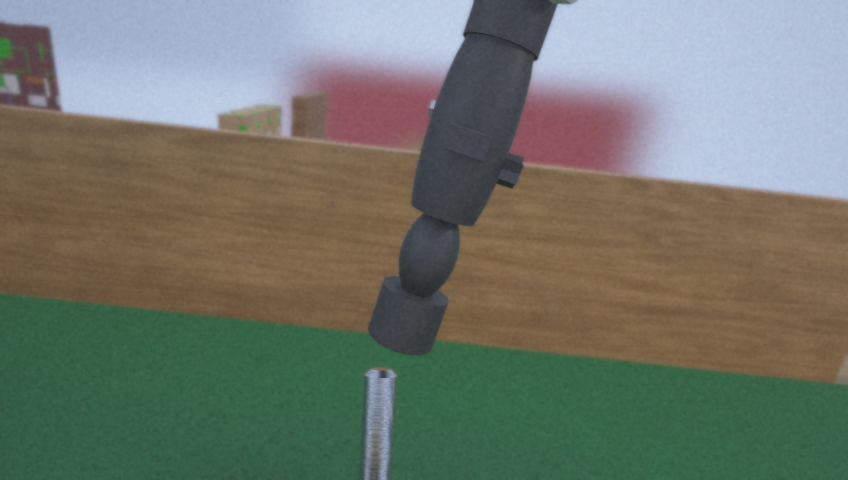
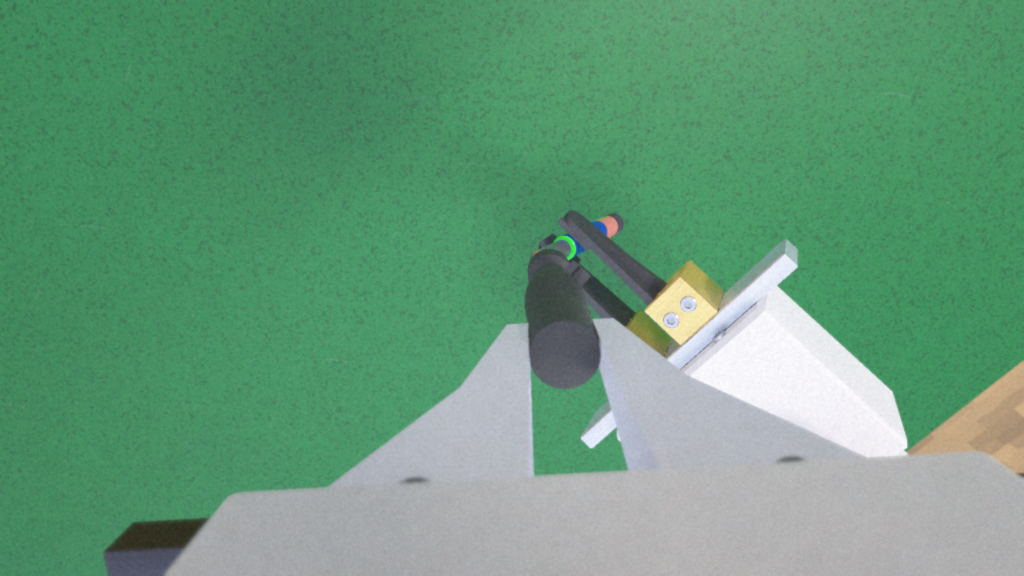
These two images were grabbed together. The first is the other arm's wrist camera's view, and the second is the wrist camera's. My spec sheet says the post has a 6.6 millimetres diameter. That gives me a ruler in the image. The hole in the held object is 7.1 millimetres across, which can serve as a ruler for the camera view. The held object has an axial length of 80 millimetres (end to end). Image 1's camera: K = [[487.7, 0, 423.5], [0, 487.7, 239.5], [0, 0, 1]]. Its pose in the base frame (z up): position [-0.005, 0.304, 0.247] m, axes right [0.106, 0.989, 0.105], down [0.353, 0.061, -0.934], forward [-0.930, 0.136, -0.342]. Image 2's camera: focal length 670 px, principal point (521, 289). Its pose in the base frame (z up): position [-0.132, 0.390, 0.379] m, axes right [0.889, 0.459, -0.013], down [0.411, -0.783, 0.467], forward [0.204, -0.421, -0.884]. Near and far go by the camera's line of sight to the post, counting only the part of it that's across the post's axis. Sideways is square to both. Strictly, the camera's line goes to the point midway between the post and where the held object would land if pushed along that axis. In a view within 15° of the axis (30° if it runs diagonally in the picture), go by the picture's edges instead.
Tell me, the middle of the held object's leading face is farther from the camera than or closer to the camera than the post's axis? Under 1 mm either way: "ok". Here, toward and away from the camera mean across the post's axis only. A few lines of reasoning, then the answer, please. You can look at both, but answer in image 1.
Image 1: leading end at (399, 338), post at (381, 369)
Image 2: leading end at (549, 269), post at (537, 261)
Let g be the gap along the axis, d the offset away from image 1's camera, and s the offset to the right in image 1
s ≈ 3.3 mm
In image 1 it looks 5.8 mm out along the axis: 0.99 g + 0.15 d = 5.8
In image 2 it looks 3.8 mm across the axis (down is positive): -0.9 d - 0.44 s = 3.8
Solving: g = 6.7 mm, d = -5.8 mm
Answer: Closer
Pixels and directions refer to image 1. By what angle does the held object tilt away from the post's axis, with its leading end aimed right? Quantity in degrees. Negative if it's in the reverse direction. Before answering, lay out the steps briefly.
Leading end at (399, 338)
50 mm back along its center line: (488, 80)
If it were straight, that would be at (412, 90)
The difference has a component of 67.4 px right
At about 5.3 px/mm, that's 67.4 / 5.3 = 12.7 mm
Its rear end leans asin(12.7 / 50) = 15° that way, so its leading end points left
Answer: -15
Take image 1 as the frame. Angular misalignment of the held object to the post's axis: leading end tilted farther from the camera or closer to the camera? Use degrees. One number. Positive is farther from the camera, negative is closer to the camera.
20
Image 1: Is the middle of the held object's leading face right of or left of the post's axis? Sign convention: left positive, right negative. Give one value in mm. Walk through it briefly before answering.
Leading end at (399, 338), post at (381, 369)
Gap along the axis ≈ 6.8 mm
Pushed straight on, it lands at (397, 374)
Its miss has a component of 17.0 px right
Scale that way ≈ 5.09 px/mm
Offset = 17.0 / 5.09 = 3.3 mm
Answer: -3.3
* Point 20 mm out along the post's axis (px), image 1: (386, 270)
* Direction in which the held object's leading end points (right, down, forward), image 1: [-0.32, 0.93, 0.20]
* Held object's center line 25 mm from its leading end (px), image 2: (552, 288)
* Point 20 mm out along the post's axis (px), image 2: (510, 274)
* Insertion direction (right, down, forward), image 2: [0.41, -0.23, 0.88]
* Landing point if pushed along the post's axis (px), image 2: (557, 265)
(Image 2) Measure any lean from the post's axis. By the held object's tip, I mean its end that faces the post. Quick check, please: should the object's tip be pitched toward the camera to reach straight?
Yes
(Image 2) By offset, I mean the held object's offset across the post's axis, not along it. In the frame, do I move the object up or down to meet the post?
up
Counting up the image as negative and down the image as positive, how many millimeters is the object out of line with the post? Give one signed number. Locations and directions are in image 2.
+4.0 mm
